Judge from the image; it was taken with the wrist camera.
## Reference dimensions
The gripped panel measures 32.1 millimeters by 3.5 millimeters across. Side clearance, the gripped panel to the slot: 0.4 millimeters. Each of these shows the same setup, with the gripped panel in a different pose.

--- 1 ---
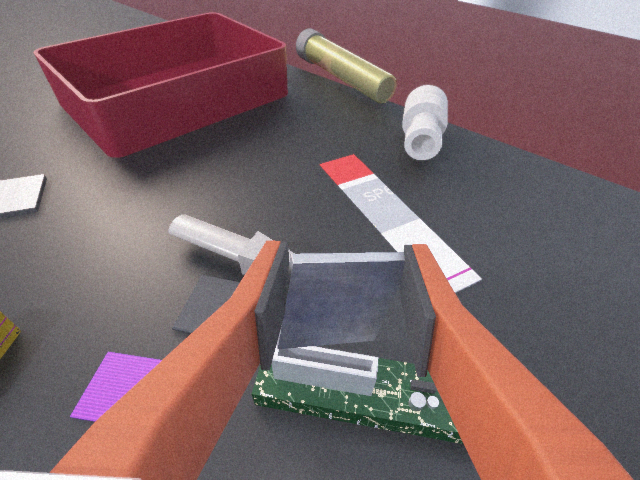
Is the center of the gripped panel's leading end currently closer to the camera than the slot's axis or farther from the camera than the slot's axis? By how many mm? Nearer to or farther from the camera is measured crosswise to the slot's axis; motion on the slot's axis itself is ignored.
0.2 mm closer
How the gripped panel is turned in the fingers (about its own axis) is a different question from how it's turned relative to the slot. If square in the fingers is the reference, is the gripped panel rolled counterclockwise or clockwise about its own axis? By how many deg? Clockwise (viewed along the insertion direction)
16.9° counterclockwise
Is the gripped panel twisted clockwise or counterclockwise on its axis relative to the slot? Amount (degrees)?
22.3° counterclockwise
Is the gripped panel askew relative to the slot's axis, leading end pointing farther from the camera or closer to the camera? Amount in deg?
7.7° closer
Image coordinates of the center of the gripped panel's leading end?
(326, 340)

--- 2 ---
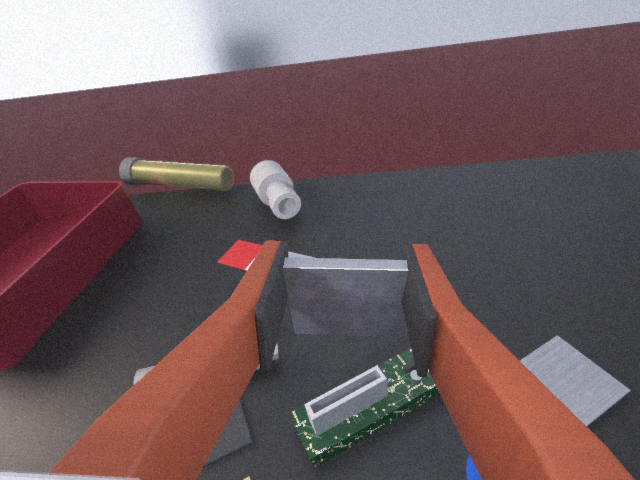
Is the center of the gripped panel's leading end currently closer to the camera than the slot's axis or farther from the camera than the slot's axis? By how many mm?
5.8 mm closer
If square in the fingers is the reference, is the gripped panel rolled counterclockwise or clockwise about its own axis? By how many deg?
0.3° counterclockwise
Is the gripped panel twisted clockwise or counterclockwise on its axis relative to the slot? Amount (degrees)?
30.1° clockwise
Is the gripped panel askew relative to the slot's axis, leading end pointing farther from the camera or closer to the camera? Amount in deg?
9.8° farther
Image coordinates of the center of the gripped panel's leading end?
(343, 330)
